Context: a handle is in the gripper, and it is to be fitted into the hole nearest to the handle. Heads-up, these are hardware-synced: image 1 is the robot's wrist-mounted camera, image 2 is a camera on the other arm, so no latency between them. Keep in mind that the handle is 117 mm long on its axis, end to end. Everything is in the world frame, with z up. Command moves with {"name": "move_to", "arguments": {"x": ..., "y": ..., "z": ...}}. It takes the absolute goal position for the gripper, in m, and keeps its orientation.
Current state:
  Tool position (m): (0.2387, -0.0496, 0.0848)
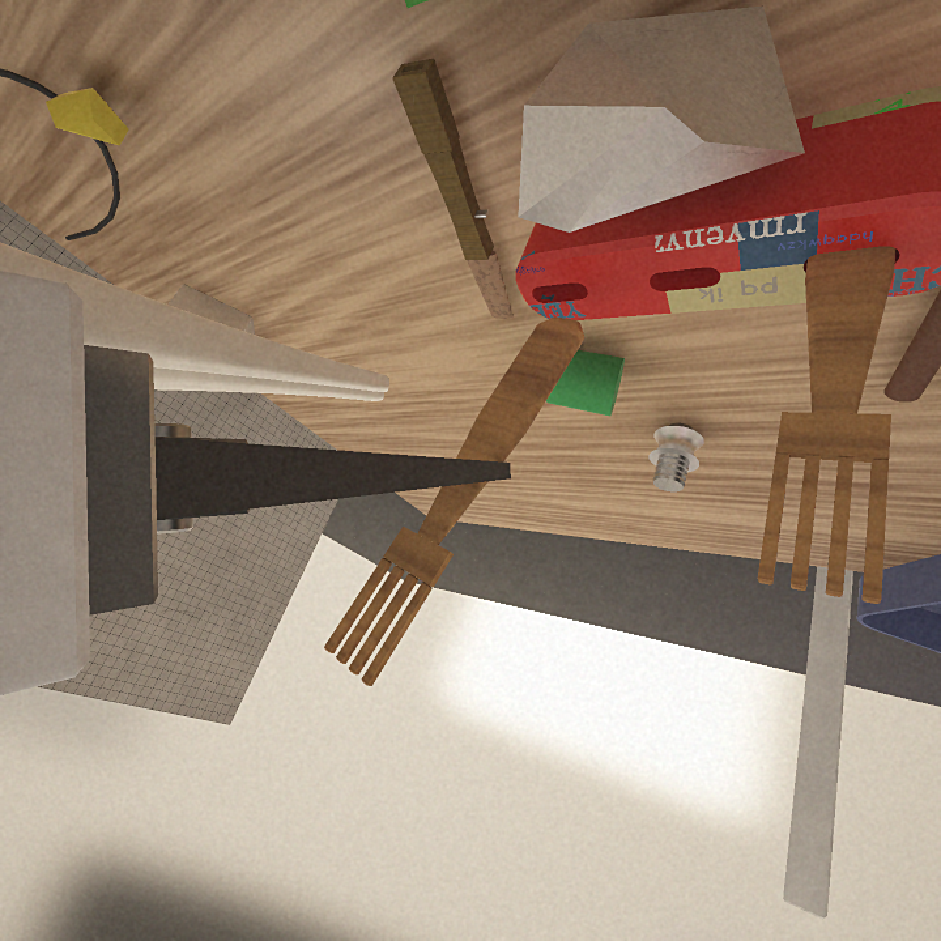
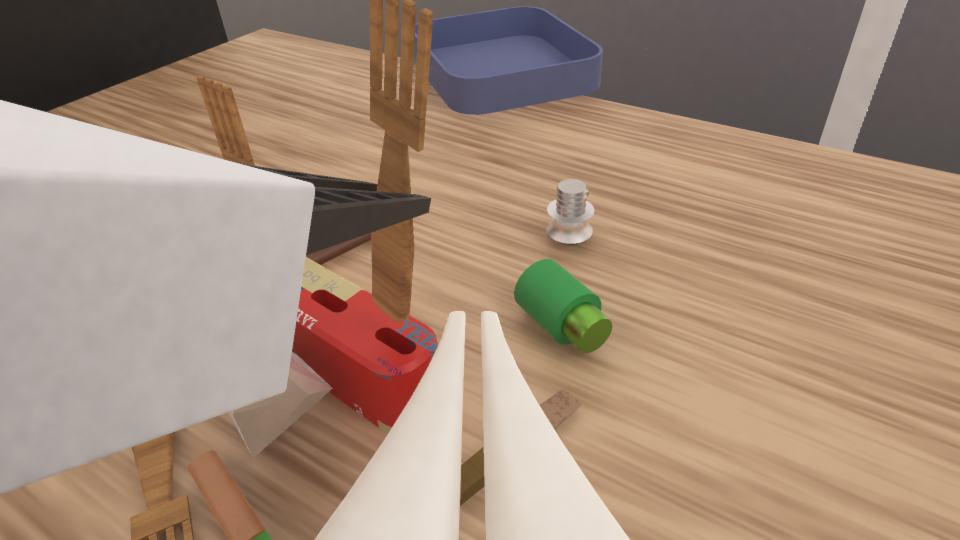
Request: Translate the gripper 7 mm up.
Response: {"name": "move_to", "arguments": {"x": 0.2387, "y": -0.0496, "z": 0.0918}}
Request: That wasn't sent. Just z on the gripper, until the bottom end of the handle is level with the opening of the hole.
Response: {"name": "move_to", "arguments": {"x": 0.2387, "y": -0.0496, "z": 0.0755}}
